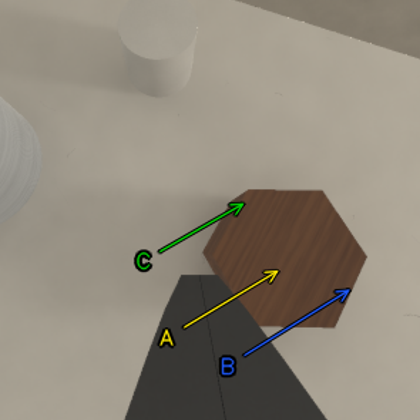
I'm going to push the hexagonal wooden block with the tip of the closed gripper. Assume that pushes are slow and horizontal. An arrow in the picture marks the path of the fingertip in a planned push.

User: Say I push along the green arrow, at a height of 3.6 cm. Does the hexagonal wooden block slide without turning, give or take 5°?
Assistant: No
